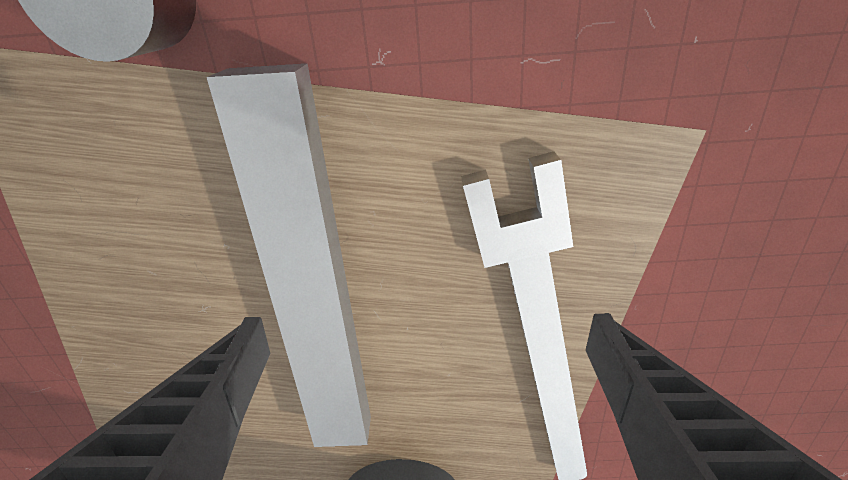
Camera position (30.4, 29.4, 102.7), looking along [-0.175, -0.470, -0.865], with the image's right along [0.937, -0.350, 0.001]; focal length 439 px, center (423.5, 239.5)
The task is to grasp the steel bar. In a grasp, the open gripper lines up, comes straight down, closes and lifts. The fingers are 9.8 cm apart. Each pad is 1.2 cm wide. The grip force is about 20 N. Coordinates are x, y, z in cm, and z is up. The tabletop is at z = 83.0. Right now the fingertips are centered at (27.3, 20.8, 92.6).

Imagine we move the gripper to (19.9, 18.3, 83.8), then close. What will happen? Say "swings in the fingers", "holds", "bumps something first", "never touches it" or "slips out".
holds
